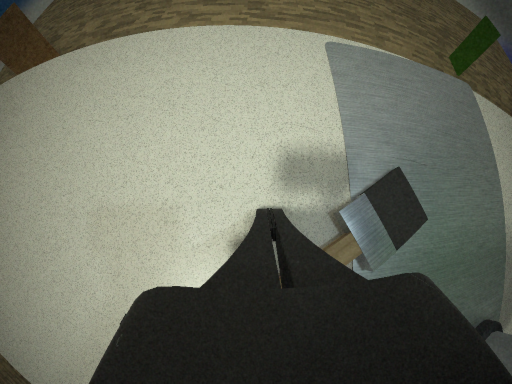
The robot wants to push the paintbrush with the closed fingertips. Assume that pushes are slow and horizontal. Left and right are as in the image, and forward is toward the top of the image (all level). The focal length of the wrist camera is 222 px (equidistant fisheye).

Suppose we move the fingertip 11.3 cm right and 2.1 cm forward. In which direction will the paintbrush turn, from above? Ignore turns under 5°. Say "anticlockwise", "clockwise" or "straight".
clockwise

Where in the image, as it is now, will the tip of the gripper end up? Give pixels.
(400, 185)

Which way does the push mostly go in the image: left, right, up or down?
right

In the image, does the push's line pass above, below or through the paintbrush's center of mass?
Above it

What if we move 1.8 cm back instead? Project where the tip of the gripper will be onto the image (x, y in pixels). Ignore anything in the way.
(269, 239)

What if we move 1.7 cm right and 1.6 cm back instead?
(293, 236)
